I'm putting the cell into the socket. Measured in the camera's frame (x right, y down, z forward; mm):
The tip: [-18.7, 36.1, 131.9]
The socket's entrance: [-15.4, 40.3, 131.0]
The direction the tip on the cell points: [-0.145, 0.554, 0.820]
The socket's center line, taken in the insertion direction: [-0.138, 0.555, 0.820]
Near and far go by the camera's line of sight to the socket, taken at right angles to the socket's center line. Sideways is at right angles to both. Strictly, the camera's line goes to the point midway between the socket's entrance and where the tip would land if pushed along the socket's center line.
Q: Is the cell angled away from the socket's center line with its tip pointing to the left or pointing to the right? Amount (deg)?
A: 0 deg
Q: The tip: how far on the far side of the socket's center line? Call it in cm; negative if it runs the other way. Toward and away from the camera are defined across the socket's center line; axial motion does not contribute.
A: 0.39
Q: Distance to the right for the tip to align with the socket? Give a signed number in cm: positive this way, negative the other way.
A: 0.36
